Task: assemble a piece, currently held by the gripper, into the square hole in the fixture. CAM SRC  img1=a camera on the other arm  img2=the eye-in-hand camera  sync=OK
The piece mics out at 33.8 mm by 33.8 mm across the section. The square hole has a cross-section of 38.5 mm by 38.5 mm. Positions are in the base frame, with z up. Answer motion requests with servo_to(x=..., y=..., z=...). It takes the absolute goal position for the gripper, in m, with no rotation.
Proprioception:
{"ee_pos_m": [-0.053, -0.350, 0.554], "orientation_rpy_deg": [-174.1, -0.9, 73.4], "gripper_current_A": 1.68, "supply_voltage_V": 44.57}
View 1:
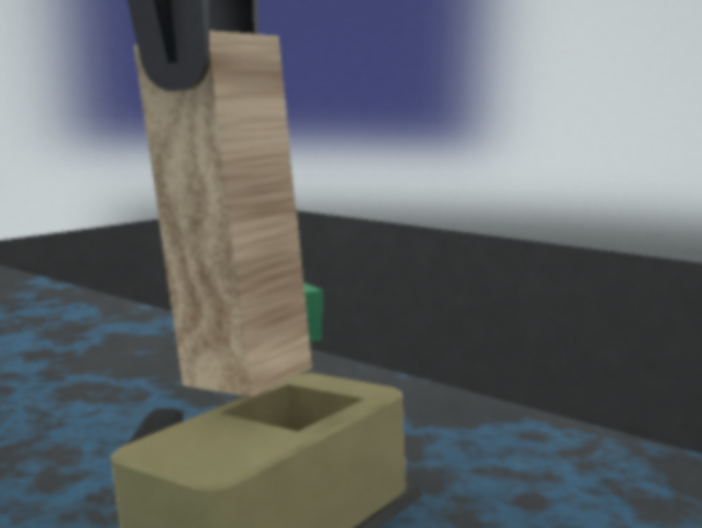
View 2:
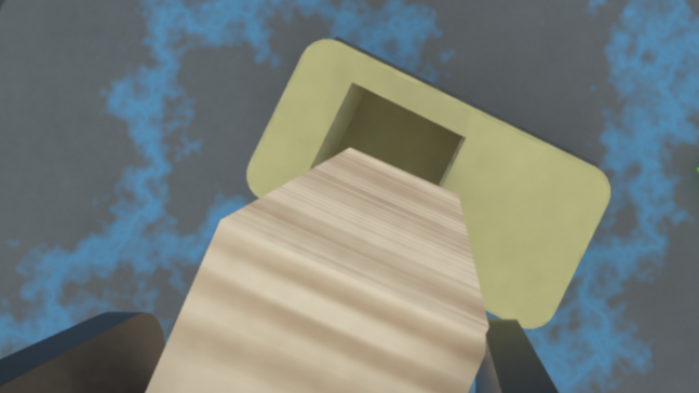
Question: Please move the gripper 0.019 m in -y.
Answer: servo_to(x=-0.053, y=-0.369, z=0.554)
